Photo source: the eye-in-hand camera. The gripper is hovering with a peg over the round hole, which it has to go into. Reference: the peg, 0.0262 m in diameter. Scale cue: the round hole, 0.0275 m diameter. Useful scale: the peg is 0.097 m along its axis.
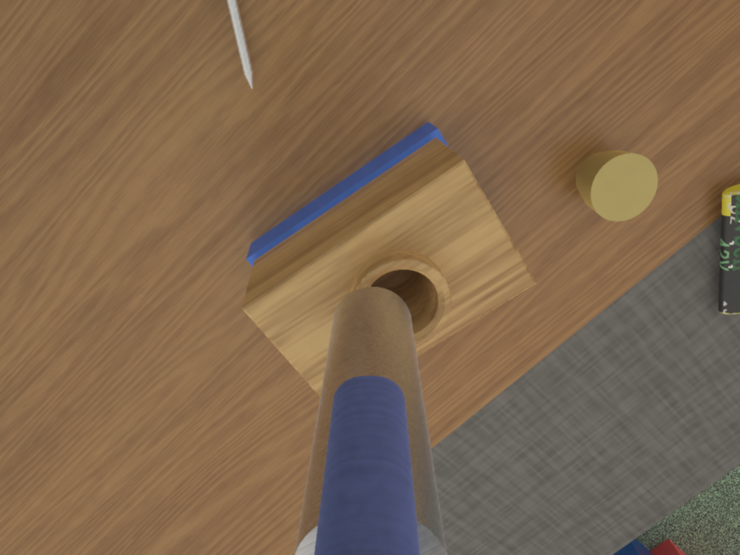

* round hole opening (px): [402, 306]
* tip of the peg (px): [372, 323]
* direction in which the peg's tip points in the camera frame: [0.00, -0.35, 0.94]
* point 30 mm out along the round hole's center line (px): [416, 348]
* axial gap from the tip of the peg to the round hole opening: 1.56 cm
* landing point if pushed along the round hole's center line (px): [368, 302]
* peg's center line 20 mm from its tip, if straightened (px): [378, 354]
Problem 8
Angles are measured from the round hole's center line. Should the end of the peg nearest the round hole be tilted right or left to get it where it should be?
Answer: left
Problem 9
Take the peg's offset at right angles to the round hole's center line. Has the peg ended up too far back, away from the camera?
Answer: No
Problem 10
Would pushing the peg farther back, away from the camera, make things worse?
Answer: No
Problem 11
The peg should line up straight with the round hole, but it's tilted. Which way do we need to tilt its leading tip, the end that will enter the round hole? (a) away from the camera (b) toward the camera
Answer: b
